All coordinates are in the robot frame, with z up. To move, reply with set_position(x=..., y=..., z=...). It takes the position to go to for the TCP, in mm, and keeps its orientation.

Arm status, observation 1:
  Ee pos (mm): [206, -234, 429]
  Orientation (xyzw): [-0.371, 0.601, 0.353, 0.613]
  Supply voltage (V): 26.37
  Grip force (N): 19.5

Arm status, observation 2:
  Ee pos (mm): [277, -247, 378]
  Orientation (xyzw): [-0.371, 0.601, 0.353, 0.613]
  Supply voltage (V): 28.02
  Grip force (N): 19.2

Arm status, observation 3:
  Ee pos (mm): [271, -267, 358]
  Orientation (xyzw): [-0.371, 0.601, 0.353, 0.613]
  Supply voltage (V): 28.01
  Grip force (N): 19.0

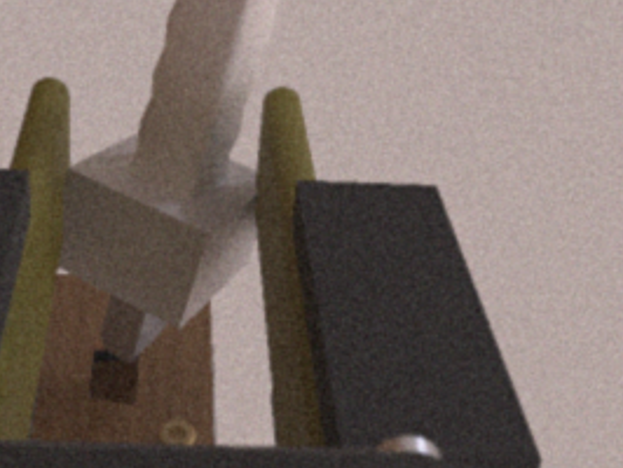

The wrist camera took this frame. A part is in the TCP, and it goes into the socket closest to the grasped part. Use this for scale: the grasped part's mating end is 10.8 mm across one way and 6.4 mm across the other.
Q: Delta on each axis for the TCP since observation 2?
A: [-6, -20, -20]
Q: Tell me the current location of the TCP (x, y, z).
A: [271, -267, 358]
